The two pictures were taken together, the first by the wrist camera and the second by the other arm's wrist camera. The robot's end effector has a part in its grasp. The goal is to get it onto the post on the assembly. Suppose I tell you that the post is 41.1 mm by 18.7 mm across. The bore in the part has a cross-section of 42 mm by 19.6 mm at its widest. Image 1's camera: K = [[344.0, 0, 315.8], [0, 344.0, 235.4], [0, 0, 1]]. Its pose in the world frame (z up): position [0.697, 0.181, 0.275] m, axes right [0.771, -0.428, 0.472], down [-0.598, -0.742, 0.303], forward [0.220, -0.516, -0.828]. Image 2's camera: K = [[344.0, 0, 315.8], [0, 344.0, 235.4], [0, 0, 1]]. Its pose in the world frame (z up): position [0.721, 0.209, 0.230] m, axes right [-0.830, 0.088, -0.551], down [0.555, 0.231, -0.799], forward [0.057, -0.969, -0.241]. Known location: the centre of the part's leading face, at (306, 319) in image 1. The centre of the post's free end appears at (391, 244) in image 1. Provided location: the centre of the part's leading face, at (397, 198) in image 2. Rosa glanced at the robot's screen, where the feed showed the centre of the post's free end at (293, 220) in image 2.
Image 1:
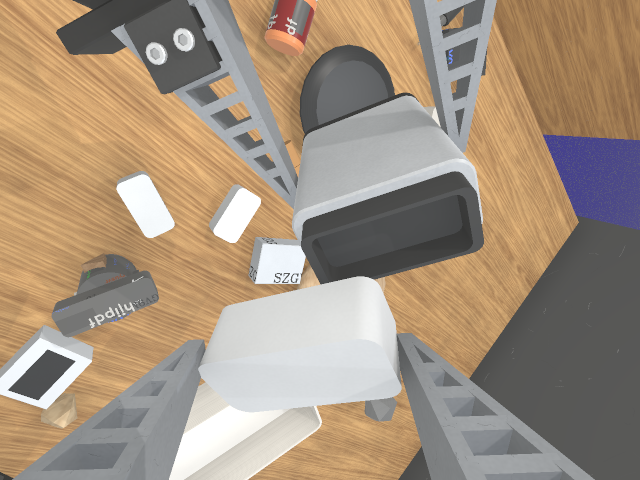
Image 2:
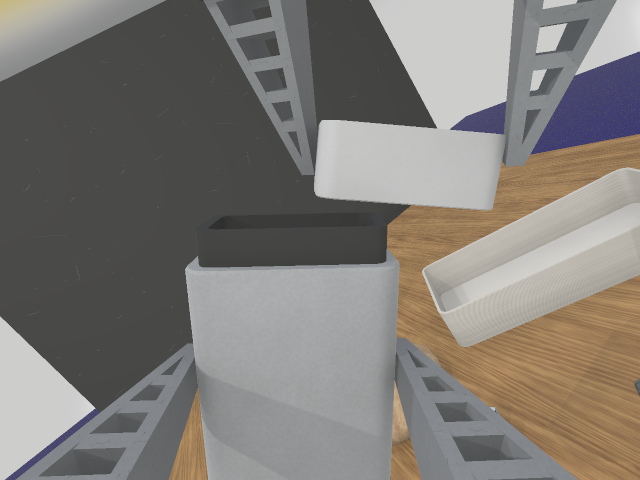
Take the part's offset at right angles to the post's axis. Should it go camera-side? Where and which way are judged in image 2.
Yes.
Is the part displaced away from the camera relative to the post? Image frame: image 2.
Yes
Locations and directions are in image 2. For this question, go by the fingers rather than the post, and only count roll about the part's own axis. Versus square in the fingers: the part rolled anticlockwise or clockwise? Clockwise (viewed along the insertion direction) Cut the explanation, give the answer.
anticlockwise
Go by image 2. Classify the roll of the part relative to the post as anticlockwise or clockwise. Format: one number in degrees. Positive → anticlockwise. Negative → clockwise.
1
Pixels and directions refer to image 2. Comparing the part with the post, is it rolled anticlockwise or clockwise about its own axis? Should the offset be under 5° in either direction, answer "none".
none
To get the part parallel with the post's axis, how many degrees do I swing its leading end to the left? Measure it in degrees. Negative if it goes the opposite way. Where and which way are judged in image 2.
-5
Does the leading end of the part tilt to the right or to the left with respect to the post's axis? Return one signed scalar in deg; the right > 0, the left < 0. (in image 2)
-5
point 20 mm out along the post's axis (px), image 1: (408, 307)
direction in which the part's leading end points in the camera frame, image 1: [0.11, -0.60, 0.79]
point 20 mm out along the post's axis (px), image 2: (290, 130)
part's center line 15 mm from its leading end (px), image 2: (404, 142)
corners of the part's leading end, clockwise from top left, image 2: (313, 188), (458, 199), (500, 211), (316, 198)
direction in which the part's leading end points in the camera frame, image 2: [-0.08, 0.97, 0.23]
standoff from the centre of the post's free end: 2.7 mm
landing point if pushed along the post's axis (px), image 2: (396, 208)
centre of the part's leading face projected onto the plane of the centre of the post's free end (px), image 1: (306, 311)
